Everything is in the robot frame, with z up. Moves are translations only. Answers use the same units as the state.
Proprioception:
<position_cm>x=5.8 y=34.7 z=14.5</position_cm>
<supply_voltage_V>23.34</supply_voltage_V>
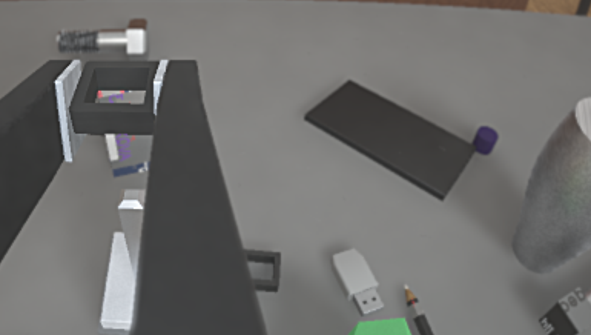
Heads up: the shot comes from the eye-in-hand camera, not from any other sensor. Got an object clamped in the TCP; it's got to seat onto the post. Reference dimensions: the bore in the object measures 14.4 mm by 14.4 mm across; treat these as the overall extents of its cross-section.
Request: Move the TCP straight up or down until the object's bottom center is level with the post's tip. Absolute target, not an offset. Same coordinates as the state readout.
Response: x=5.8 y=34.7 z=11.2
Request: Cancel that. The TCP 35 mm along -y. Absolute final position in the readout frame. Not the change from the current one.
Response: x=5.8 y=31.2 z=14.5
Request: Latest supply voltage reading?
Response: 23.34 V
